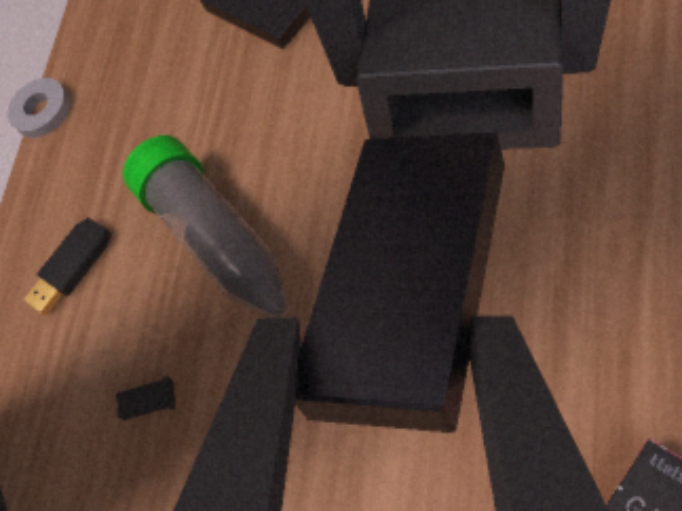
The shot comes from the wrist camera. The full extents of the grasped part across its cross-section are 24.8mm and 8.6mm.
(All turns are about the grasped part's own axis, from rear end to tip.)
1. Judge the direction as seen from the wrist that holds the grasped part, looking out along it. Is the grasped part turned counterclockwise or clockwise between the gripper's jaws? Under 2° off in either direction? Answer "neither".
counterclockwise
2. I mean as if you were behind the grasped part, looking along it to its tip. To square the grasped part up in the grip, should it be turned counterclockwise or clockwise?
clockwise
